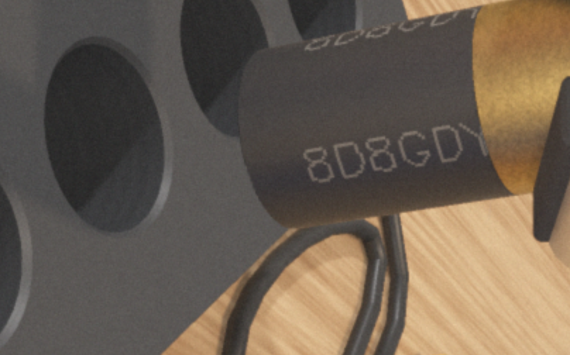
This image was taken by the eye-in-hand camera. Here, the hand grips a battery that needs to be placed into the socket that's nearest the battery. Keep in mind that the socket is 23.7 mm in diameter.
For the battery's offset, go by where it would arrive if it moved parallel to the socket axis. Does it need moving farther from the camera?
Yes.
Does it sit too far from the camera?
No.
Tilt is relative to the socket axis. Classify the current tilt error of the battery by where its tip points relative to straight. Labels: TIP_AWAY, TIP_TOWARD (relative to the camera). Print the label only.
TIP_TOWARD
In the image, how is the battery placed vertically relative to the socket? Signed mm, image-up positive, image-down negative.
-3 mm
